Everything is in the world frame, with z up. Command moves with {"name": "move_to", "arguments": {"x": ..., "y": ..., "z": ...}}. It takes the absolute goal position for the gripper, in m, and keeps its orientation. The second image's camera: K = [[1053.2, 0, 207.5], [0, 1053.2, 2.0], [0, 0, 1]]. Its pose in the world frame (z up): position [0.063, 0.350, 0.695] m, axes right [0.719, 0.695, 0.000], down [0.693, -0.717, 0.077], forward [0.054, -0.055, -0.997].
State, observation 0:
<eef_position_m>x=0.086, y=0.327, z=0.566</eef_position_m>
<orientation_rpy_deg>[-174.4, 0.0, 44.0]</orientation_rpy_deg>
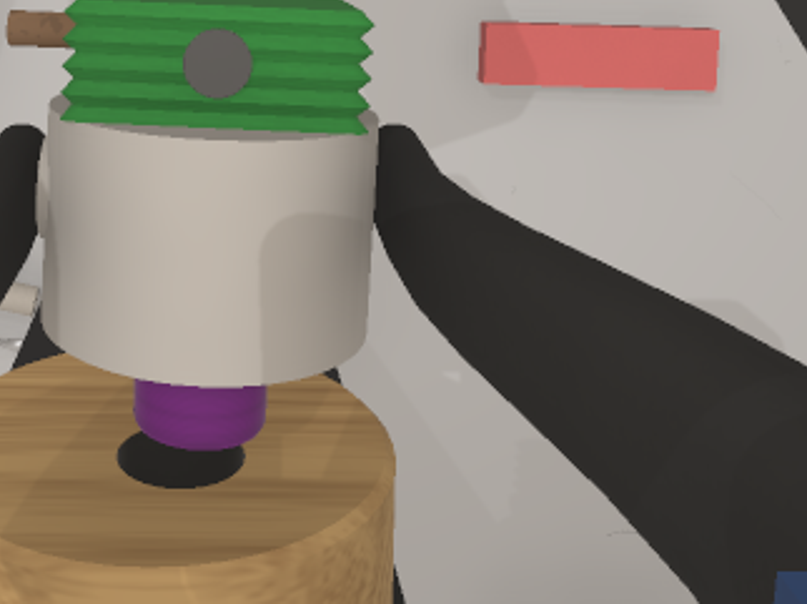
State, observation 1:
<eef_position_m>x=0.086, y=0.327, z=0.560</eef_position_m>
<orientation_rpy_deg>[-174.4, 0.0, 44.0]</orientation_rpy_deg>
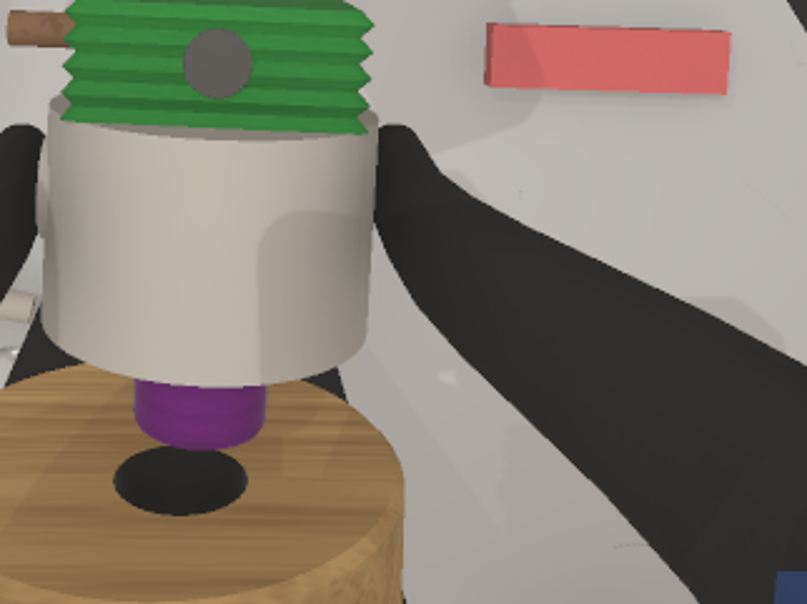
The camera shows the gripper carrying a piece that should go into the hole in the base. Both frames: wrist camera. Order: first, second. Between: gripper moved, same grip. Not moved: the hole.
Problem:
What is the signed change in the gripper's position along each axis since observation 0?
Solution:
x=0.000, y=0.000, z=-0.006
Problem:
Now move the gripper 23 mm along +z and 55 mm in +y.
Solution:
{"name": "move_to", "arguments": {"x": 0.086, "y": 0.382, "z": 0.583}}
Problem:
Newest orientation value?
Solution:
[-174.4, 0.0, 44.0]
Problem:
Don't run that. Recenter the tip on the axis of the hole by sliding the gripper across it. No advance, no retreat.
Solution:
{"name": "move_to", "arguments": {"x": 0.084, "y": 0.325, "z": 0.555}}
